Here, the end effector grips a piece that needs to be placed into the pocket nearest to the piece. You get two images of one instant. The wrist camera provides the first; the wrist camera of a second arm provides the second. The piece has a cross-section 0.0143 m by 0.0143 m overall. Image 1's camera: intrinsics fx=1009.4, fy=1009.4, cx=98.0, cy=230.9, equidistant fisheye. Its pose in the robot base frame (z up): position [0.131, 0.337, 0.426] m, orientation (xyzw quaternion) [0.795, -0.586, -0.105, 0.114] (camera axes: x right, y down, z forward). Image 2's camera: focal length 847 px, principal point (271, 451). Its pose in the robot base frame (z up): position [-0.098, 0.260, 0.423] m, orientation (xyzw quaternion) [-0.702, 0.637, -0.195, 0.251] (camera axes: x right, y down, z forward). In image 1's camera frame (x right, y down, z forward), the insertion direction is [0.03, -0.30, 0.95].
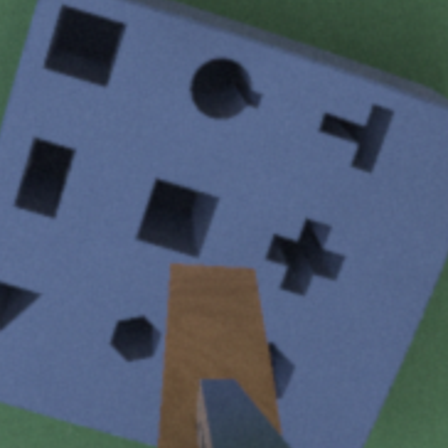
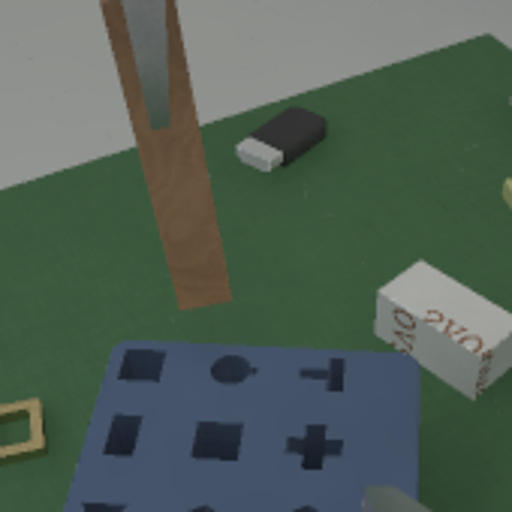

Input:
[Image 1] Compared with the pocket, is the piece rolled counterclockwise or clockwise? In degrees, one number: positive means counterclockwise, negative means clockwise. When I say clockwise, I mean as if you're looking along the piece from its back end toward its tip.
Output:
15
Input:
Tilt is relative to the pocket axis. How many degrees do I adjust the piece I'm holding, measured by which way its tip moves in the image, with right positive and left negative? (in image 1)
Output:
-3°
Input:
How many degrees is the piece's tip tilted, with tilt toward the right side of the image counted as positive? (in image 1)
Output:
3°
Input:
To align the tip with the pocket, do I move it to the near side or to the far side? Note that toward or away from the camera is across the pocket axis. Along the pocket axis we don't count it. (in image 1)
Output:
Far side
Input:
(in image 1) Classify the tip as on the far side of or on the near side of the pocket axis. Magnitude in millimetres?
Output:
Near side, 3 mm
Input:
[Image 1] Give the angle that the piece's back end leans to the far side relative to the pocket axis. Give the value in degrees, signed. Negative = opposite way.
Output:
-1
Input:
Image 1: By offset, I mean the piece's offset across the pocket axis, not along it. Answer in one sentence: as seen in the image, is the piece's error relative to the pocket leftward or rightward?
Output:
Its error is rightward.
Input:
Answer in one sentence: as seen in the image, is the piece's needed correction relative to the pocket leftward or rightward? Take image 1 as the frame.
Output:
Its needed correction is leftward.
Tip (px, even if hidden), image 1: (209, 303)
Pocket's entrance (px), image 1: (177, 218)
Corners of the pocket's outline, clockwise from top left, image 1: (155, 177), (219, 197), (198, 258), (135, 239)
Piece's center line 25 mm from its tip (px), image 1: (211, 365)
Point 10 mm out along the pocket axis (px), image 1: (179, 231)
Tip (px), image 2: (203, 289)
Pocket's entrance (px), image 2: (217, 440)
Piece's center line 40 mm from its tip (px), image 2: (175, 164)
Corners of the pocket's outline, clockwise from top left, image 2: (198, 421), (243, 423), (237, 461), (190, 458)
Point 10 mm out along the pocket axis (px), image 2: (214, 421)
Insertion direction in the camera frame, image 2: [0.05, 0.60, 0.80]
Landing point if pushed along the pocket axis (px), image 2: (224, 430)
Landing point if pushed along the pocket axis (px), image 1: (190, 203)
